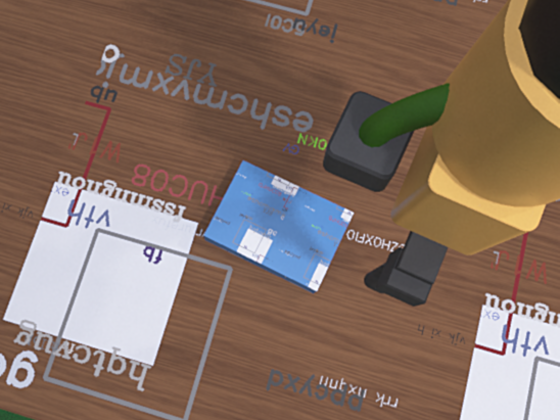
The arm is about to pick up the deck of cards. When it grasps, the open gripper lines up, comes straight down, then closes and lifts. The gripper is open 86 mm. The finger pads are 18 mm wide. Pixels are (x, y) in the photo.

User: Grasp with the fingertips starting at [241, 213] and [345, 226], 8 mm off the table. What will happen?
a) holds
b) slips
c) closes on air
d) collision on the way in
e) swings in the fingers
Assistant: d
